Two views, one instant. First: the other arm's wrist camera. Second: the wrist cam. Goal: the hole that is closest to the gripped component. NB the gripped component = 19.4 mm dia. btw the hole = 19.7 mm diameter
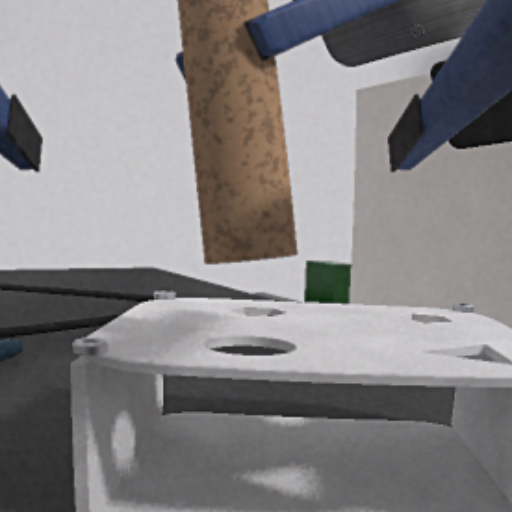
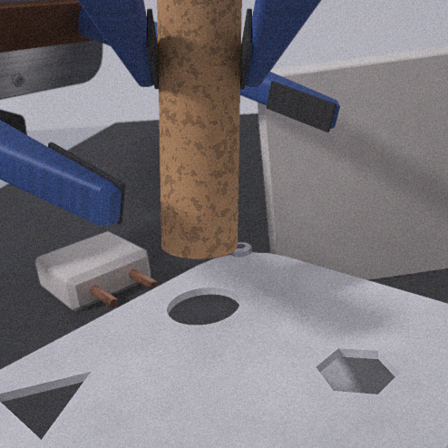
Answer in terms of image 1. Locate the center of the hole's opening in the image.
(249, 345)
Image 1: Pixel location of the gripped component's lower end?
(251, 259)
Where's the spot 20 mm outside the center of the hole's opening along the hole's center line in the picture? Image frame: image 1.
(253, 249)
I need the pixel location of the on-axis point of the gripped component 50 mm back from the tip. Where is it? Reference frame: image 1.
(225, 27)
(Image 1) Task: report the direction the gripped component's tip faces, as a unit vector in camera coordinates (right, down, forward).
[0.10, 0.99, 0.08]
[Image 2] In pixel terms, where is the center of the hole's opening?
(203, 305)
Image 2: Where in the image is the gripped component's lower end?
(199, 245)
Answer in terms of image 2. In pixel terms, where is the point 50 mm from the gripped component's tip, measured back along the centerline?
(199, 42)
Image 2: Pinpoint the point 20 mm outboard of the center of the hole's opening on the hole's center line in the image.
(193, 236)
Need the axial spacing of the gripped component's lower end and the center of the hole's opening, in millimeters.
18 mm
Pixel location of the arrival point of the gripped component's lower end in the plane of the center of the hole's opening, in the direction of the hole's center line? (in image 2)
(207, 306)
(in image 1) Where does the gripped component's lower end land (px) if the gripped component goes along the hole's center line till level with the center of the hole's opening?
(248, 343)
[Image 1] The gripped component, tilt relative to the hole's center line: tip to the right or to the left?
right
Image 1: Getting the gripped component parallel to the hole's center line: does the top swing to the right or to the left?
right
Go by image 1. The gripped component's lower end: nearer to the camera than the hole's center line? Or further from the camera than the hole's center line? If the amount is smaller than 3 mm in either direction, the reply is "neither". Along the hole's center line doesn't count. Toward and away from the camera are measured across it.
neither
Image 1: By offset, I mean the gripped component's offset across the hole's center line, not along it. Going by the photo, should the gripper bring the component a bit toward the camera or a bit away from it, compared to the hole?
A bit toward the camera, 1 mm.
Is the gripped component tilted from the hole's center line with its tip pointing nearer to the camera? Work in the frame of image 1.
yes
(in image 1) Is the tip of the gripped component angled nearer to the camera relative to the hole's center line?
yes
